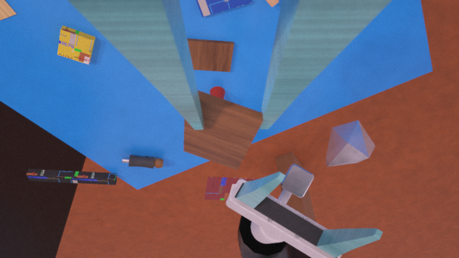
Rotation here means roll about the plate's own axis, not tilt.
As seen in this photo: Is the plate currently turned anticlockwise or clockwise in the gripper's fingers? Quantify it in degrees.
18.2 degrees clockwise
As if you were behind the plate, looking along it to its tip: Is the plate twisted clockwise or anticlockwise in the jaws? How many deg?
18.2 degrees clockwise
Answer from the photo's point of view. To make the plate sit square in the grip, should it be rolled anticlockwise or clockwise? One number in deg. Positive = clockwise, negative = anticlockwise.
-18.2
